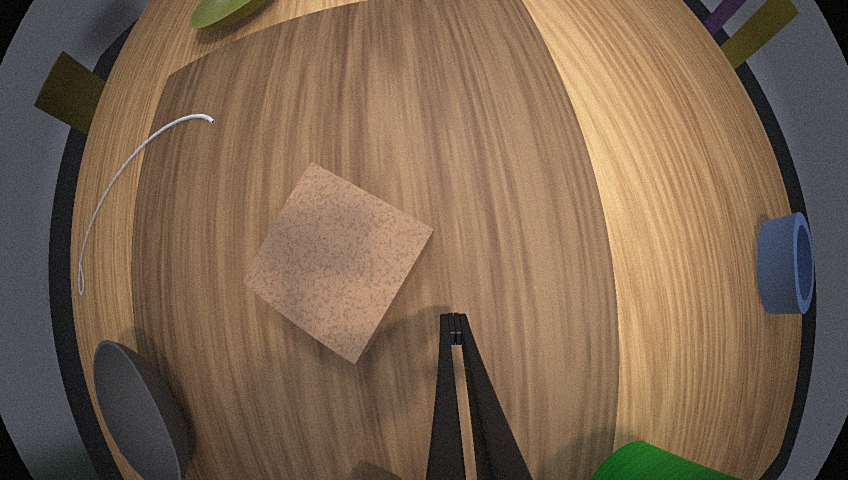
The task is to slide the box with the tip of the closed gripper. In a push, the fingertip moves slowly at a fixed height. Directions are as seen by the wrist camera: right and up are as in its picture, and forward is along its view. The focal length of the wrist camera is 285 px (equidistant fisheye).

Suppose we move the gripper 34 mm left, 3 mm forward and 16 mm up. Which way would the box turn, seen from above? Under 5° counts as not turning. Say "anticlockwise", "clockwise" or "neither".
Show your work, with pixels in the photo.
The push goes from (452, 318) to (381, 283).
In the photo, it goes mostly left.
The center of mass is at (338, 260).
The push's line passes through the center of mass.
Pushing left, through the center of mass, slides it with almost no turn.
Answer: neither

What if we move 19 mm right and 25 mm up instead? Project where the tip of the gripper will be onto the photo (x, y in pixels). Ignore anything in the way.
(492, 265)
